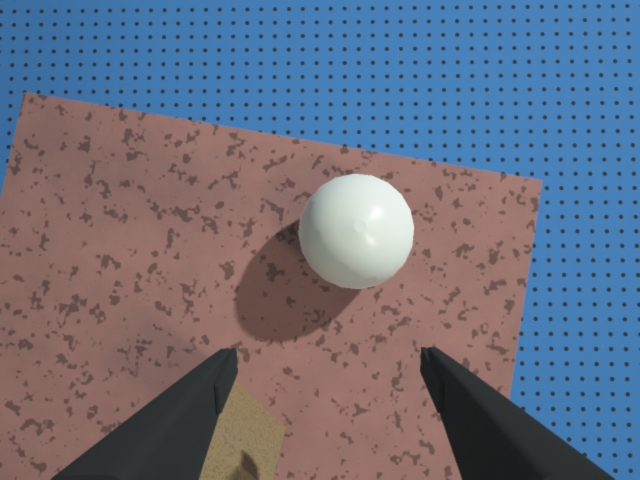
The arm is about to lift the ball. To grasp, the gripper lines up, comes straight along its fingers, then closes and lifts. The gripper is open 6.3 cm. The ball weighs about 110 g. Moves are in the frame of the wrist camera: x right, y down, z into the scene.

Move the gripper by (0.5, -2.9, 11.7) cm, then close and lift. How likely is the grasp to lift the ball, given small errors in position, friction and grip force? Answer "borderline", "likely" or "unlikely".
unlikely

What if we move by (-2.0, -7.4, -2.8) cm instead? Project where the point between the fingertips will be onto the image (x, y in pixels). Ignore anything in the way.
(259, 122)

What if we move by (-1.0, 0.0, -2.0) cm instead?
(295, 379)

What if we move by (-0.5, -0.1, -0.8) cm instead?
(313, 362)

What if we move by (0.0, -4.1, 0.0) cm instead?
(328, 240)

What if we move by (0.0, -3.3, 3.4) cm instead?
(326, 260)

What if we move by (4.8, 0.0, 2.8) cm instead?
(442, 340)

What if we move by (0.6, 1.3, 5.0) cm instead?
(339, 356)

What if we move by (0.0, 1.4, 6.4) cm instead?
(325, 351)
